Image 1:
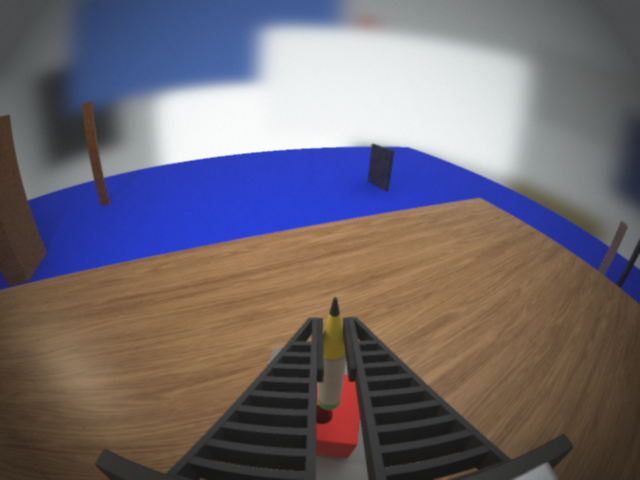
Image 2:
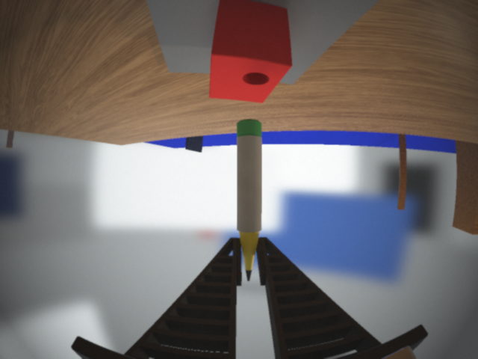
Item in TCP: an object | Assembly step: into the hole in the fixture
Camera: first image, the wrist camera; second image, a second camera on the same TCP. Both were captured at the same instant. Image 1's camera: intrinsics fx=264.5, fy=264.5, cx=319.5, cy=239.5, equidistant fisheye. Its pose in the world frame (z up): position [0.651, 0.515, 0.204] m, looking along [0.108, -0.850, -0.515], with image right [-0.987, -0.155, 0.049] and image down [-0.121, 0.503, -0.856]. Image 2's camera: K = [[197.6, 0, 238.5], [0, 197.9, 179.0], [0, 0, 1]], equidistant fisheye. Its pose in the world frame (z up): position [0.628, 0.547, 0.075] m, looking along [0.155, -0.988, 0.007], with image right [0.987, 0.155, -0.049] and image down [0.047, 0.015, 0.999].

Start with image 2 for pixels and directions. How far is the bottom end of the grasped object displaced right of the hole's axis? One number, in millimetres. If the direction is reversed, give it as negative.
-3.0
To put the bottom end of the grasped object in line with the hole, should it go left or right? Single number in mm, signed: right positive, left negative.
3.0
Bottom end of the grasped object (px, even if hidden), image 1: (329, 401)
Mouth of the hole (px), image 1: (321, 414)
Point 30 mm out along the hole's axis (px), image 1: (324, 397)
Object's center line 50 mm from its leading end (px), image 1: (331, 359)
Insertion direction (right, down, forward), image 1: [-0.05, 0.86, 0.51]
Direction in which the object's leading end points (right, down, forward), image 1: [0.00, 0.86, 0.52]
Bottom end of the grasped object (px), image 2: (249, 122)
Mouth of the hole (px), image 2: (255, 79)
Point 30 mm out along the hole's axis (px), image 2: (254, 125)
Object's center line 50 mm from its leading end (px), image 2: (249, 212)
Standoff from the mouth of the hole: 28.7 mm
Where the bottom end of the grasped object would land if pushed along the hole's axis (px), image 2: (250, 77)
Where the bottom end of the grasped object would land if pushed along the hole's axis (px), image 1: (326, 416)
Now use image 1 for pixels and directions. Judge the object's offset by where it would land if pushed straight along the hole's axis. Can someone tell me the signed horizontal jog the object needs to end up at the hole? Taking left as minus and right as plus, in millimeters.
-3.3 mm
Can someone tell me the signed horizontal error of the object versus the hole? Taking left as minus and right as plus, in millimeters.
+3.3 mm
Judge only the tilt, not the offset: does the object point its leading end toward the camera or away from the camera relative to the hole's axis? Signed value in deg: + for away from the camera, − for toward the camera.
0
